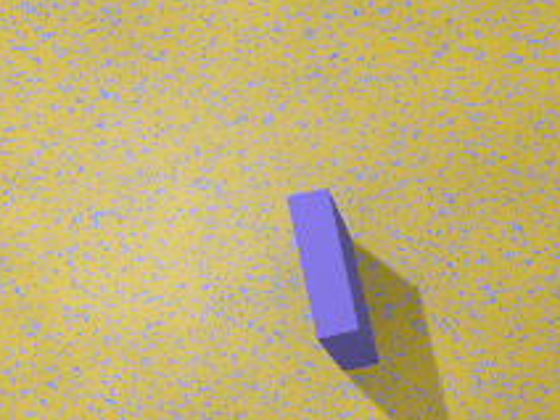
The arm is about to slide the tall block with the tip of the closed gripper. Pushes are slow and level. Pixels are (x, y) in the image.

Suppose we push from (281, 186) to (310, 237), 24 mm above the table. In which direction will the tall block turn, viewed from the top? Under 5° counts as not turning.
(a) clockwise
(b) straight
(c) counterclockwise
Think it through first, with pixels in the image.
In the image, it goes mostly down.
The center of mass is at (335, 285). Projected to the push's height, it's at (339, 290).
The push's line passes through the center of mass.
Pushing down, through the center of mass, slides it with almost no turn.
Answer: b
